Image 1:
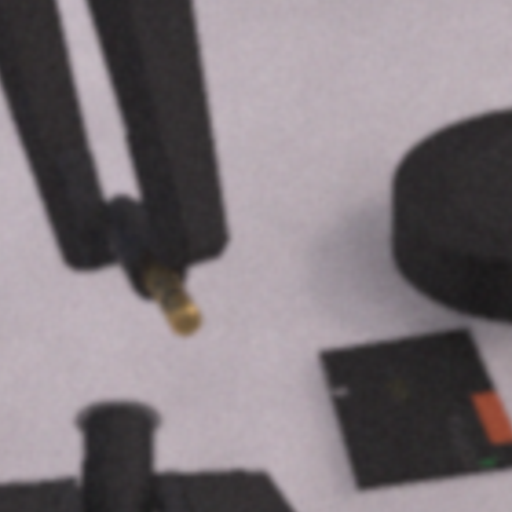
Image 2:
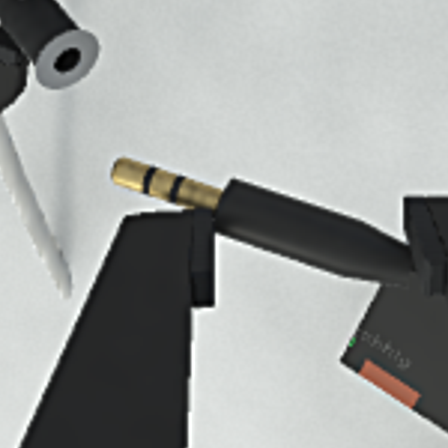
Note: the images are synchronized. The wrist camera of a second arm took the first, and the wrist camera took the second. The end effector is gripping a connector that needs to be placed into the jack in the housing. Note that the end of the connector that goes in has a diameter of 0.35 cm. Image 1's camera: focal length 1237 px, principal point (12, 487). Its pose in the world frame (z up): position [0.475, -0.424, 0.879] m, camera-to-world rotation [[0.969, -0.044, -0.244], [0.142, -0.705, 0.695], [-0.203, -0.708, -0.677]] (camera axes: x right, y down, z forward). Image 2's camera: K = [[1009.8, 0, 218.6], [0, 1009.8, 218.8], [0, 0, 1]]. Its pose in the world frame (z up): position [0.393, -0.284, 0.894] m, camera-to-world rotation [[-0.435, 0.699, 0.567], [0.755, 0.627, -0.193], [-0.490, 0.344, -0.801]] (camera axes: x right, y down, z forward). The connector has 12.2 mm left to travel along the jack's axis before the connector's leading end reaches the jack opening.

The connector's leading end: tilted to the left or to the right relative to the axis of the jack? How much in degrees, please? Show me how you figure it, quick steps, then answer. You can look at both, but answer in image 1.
Leading end at (187, 323)
30 mm back along its center line: (130, 227)
If it were straight, that would be at (180, 103)
The difference has a component of 51.2 px to the left
At about 8.46 px/mm, that's 51.2 / 8.46 = 6.1 mm
Its back end leans asin(6.1 / 30) = 12° that way, so its leading end points to the right
Final answer: right, 12°

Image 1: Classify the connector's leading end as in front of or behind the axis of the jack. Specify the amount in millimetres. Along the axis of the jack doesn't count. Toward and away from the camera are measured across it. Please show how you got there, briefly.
Image 1: leading end at (187, 323), jack at (118, 422)
Image 2: leading end at (115, 168), jack at (67, 60)
Let g be the gap along the axis, d the offset away from image 1's camera, and s the offset to the right in image 1
s ≈ 7.1 mm
In image 1 it looks 10.1 mm out along the axis: 0.87 g - 0.49 d + 0.02 s = 10.1
In image 2 it looks 13.4 mm out along the axis: 0.77 g + 0.44 d + 0.47 s = 13.4
Solving: g = 12.3 mm, d = 1.4 mm
Final answer: behind, 1.4 mm

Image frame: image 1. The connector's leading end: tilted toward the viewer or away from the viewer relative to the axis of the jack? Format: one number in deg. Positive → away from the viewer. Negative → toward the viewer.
-32
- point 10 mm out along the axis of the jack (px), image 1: (117, 336)
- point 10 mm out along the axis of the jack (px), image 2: (110, 112)
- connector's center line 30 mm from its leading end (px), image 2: (355, 249)
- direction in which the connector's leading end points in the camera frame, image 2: [-0.93, -0.32, 0.20]
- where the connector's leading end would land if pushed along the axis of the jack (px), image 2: (64, 104)
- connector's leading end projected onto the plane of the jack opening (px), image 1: (190, 427)
